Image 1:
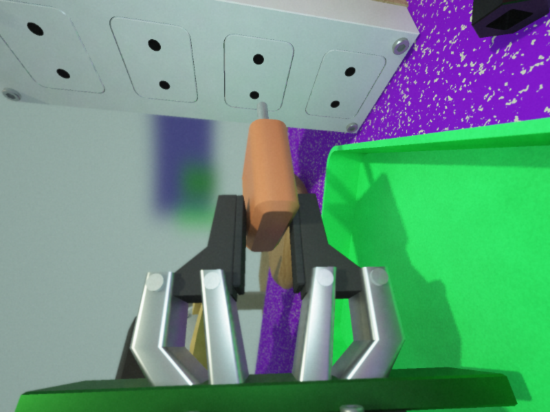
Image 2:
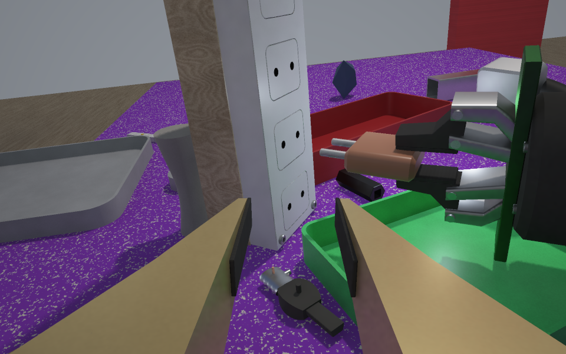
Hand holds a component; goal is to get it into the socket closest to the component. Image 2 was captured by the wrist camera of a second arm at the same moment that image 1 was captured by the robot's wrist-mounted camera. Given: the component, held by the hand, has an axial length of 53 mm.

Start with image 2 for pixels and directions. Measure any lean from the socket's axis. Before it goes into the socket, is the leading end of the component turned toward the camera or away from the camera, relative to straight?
toward

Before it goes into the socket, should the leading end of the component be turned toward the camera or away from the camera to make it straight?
away

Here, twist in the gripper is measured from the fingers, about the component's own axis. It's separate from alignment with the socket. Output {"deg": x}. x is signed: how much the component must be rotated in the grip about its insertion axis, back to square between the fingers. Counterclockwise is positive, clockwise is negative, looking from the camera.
{"deg": 10}

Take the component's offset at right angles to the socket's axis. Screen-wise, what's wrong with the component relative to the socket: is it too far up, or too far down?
It's too far down on the screen.

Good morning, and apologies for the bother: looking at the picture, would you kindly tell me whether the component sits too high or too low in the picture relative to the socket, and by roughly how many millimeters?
Too low, by 2 mm

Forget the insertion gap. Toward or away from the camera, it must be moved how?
Away from the camera

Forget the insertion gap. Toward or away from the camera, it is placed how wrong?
Too much toward the camera

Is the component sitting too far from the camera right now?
No

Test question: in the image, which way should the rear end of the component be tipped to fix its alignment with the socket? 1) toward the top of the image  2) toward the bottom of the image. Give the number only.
1
